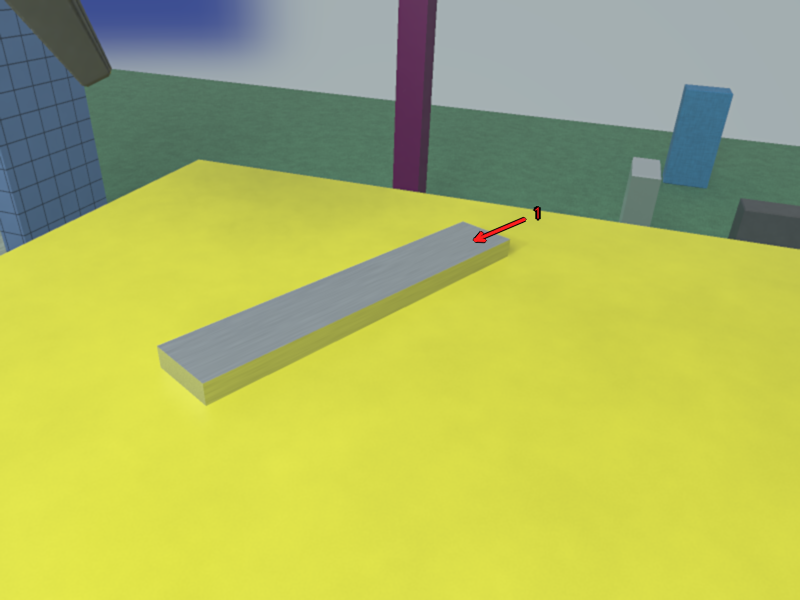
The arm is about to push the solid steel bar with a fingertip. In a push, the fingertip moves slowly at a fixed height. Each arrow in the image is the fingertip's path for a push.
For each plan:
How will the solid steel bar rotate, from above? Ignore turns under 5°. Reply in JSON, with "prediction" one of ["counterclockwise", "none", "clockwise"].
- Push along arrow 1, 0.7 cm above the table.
{"prediction": "none"}
